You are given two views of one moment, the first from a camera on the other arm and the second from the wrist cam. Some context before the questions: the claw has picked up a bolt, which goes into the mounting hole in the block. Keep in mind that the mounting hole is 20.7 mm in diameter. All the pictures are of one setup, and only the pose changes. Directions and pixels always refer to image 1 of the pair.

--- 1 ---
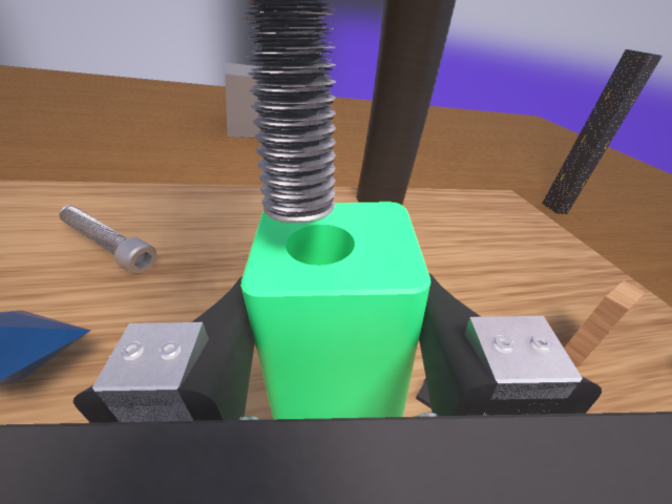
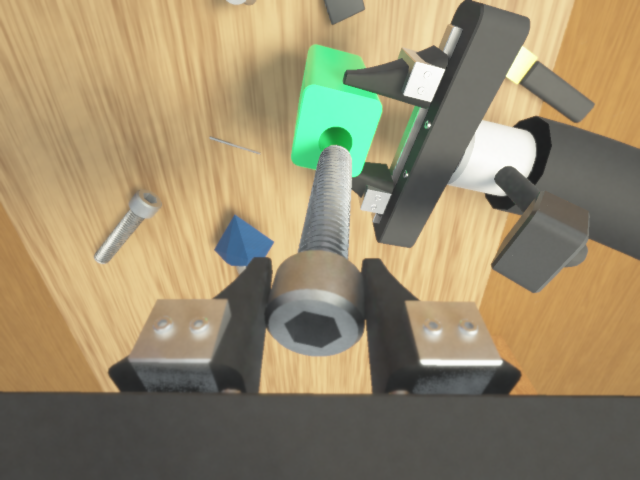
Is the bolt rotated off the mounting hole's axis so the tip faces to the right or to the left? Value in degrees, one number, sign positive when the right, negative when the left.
-2
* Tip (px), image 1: (299, 208)

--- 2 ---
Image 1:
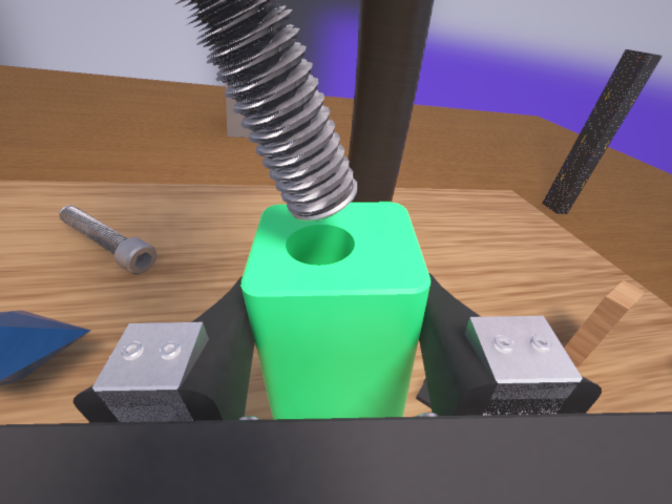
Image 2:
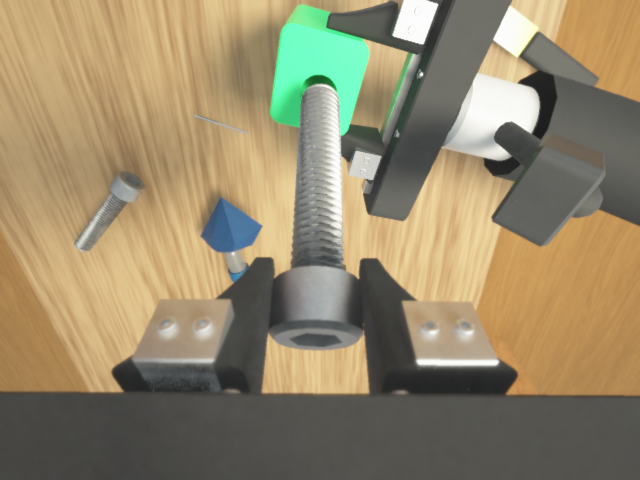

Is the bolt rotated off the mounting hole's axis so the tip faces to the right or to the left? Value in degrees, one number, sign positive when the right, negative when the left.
20
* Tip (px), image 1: (324, 199)

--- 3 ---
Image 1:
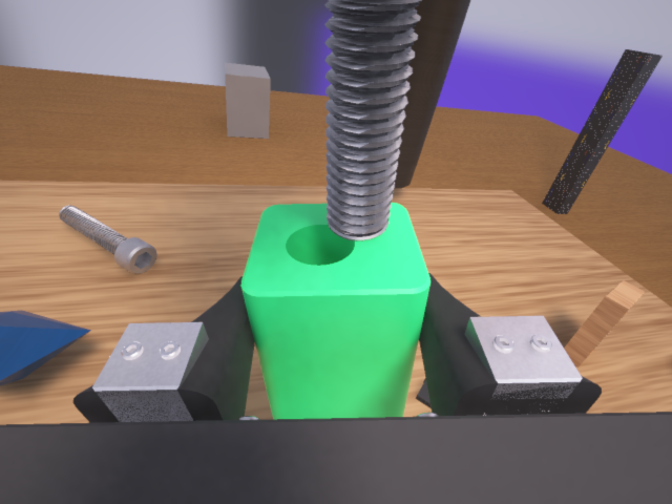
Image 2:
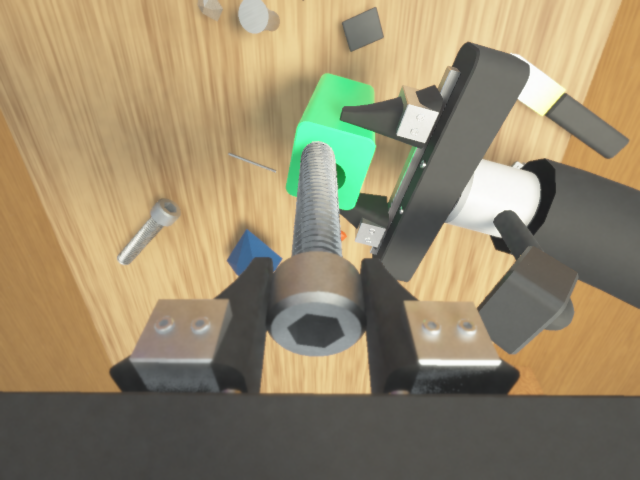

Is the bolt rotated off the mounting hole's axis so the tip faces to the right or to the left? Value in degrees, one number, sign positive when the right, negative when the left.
-2
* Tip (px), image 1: (357, 222)

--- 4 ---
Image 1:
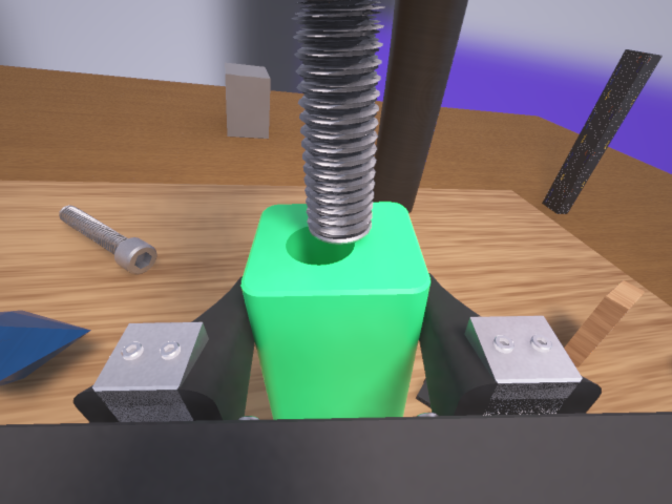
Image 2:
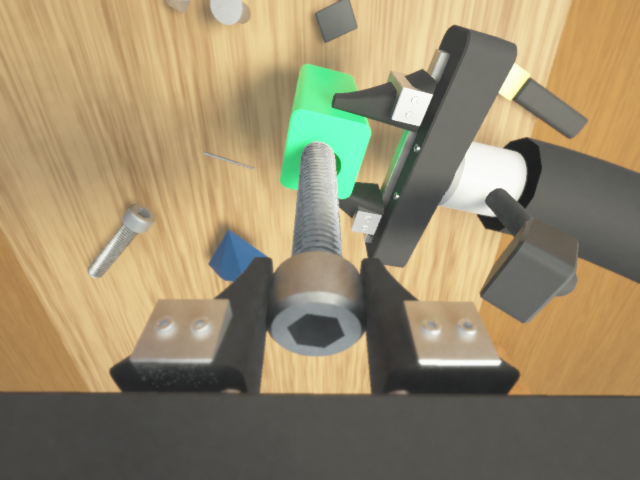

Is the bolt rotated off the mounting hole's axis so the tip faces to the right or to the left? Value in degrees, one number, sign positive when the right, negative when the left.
0
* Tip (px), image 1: (339, 227)

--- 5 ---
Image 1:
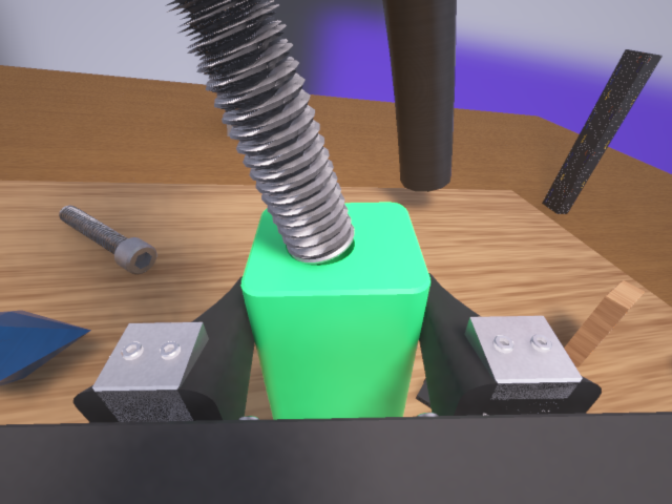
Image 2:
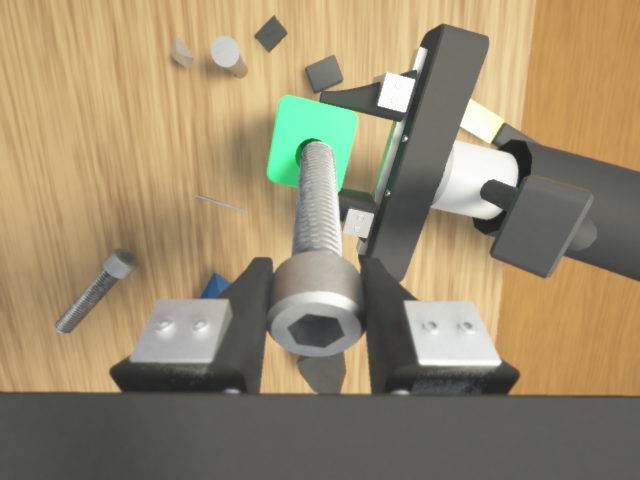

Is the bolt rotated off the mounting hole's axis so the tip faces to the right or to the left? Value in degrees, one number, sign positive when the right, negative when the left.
16
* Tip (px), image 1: (322, 241)

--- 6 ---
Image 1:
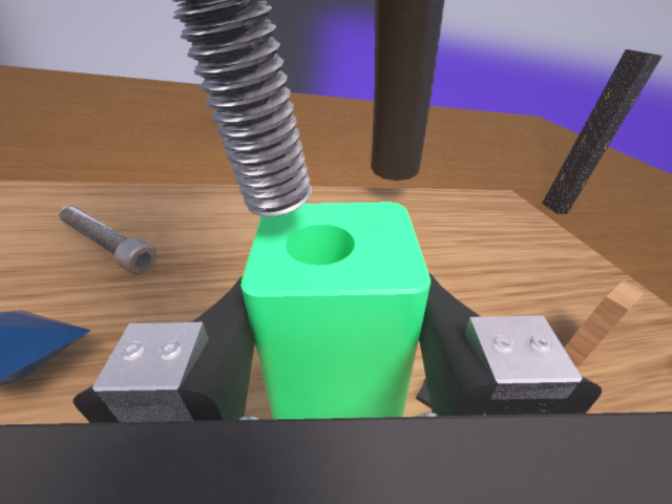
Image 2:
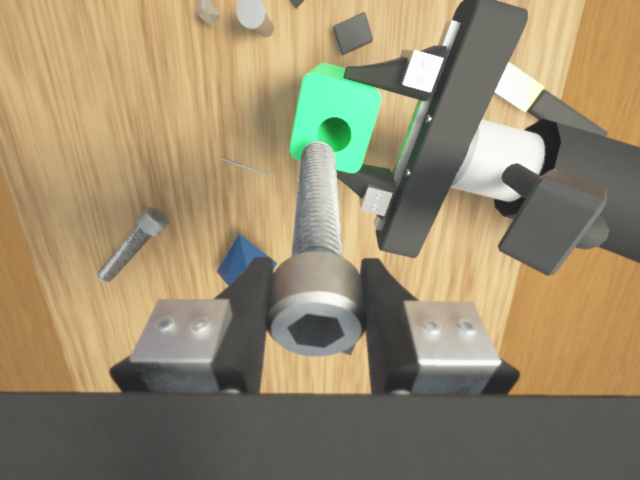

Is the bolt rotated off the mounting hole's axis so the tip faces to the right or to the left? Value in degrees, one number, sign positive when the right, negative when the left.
8
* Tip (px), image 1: (279, 198)
